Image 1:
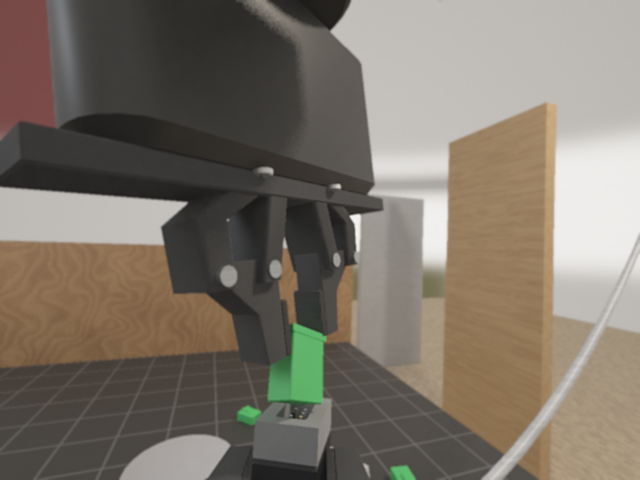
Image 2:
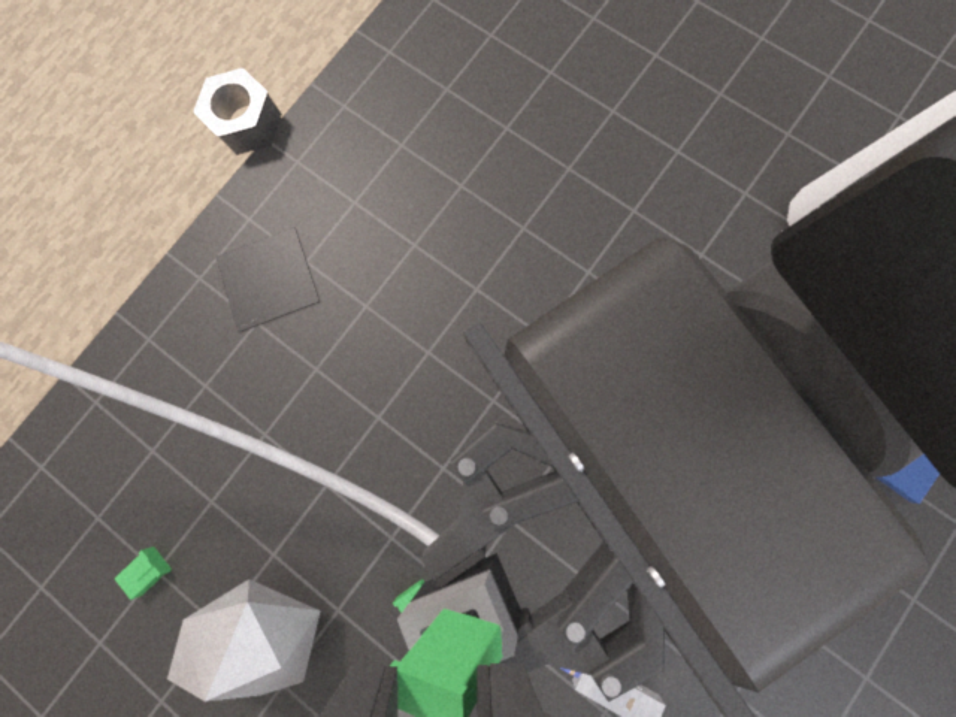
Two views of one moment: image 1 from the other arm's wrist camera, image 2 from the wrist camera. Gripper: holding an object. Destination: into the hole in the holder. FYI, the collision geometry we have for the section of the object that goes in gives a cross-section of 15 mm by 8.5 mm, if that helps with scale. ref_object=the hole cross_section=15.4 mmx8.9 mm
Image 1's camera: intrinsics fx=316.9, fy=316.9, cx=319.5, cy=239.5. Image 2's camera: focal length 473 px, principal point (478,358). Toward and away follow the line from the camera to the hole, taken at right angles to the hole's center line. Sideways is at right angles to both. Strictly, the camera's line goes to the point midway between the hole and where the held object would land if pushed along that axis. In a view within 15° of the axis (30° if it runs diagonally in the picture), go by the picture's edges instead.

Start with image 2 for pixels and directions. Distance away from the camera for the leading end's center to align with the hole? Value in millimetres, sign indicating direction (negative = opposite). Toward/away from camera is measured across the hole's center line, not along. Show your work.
Image 2: leading end at (472,632), hole at (454,637)
Image 1: leading end at (295,402), hole at (297,408)
Let g be the gap along the axis, d the offset away from image 2's camera, and s the offset to the right in image 2
s ≈ 3.4 mm
In image 2 it looks -2.7 mm out along the axis: 0.49 g + 0.87 d - 0.02 s = -2.7
In image 1 it looks 1.4 mm out along the axis: 0.95 g + 0.27 d - 0.16 s = 1.4
Solving: g = 3.5 mm, d = -5.0 mm
=> 5.0
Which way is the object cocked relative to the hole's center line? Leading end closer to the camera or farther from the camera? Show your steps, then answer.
If it were straight, the object would be seen about 28° from end-on
It's seen about 47° from end-on
Its tail end leans 47 - 28 = 19° farther from the camera, so its leading end points closer to the camera
=> closer
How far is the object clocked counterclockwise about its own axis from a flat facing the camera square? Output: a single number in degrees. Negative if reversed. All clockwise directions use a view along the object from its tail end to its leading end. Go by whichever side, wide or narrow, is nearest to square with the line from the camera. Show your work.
Across its leading end, its midline runs from (443,623) to (502,641)
Square to the camera, that would run from (446,609) to (498,655)
So it's rolled about 32° counterclockwise
=> 32
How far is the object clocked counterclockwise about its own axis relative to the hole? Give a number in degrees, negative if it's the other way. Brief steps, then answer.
Across its leading end, its midline runs from (443,623) to (502,641)
Matched to the hole, that would run from (447,636) to (498,627)
So it's rolled about 25° clockwise
=> -25
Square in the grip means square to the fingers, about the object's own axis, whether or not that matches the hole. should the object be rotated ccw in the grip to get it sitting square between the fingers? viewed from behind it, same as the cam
no
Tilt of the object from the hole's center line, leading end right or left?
right
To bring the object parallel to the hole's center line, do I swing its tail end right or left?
right
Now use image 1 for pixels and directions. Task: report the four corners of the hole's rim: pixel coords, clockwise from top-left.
(289,399), (316,401), (306,420), (274,416)
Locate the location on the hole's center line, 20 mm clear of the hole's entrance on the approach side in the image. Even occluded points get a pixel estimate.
(300,338)
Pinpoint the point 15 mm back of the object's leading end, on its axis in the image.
(298,347)
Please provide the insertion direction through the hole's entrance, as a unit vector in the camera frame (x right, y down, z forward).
[-0.04, 0.99, -0.17]
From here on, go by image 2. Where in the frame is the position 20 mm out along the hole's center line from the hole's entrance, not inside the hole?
(431,688)
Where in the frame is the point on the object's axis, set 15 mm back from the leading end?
(438,682)
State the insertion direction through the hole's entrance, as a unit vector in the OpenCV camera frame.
[0.17, 0.07, 0.98]
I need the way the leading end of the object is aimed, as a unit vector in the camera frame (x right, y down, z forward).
[0.44, -0.16, 0.88]
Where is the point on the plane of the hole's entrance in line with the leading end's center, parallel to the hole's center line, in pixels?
(474,624)
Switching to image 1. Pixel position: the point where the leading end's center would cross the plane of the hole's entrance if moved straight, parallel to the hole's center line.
(295,416)
